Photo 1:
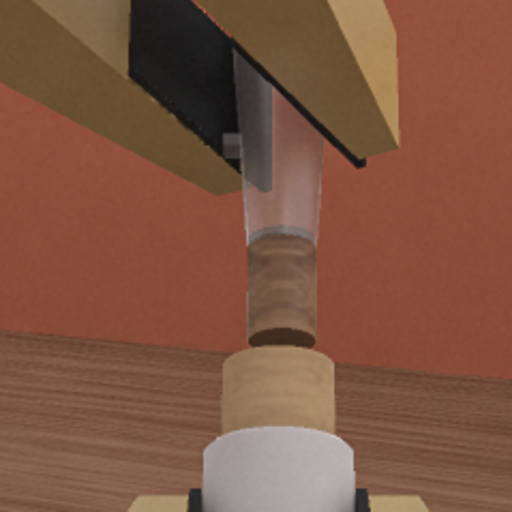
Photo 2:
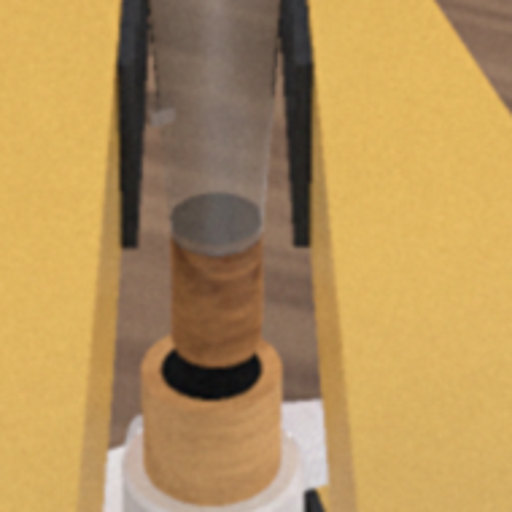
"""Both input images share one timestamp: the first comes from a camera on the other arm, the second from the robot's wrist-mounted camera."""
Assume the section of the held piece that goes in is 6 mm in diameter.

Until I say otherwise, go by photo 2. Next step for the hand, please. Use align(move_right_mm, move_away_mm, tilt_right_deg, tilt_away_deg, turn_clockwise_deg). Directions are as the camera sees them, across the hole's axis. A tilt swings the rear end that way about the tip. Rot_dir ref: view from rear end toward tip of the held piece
align(-0.4, 0.0, 0, 0, 0)
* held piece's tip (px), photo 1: (282, 341)
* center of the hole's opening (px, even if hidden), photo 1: (278, 367)
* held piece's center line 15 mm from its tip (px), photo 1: (281, 184)
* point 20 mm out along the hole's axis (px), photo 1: (278, 159)
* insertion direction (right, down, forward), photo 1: [0.00, 0.93, -0.37]
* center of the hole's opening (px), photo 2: (211, 368)
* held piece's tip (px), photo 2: (216, 339)
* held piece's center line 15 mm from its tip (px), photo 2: (215, 144)
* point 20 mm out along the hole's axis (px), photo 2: (210, 107)
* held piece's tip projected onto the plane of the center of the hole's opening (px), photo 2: (216, 368)
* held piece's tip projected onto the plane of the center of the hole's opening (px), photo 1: (282, 366)
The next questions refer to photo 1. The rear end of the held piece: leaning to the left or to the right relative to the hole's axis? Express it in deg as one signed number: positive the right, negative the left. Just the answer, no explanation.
0.0
